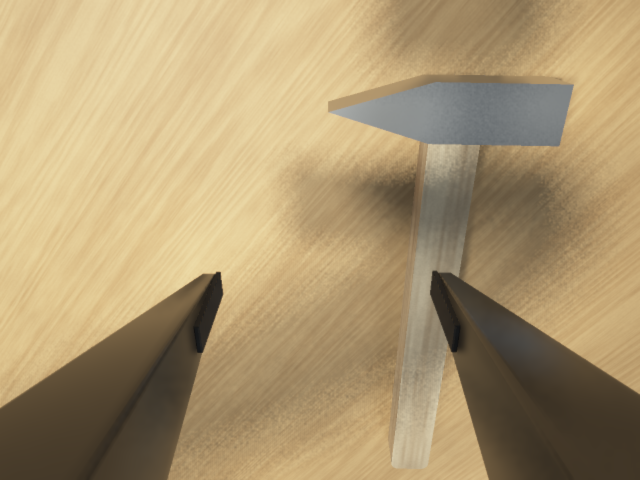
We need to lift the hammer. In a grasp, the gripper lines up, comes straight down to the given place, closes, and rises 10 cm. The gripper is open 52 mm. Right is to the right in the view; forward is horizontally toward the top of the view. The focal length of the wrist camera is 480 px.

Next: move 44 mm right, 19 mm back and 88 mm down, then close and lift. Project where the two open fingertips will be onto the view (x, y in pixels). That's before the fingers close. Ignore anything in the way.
(367, 216) and (489, 215)

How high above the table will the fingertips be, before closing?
4 mm

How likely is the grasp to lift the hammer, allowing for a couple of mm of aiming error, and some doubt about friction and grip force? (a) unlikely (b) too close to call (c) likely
c
